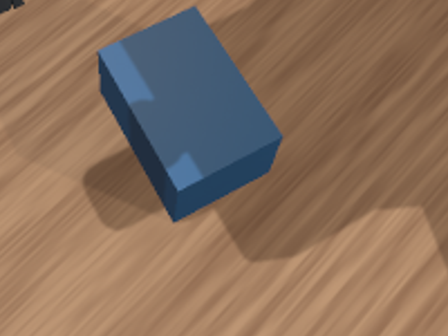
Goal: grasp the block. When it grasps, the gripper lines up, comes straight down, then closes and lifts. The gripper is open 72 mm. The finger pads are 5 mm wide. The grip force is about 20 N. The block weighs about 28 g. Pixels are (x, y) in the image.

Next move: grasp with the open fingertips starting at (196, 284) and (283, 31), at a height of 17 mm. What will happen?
A finger catches its edge, and pushes it aside.
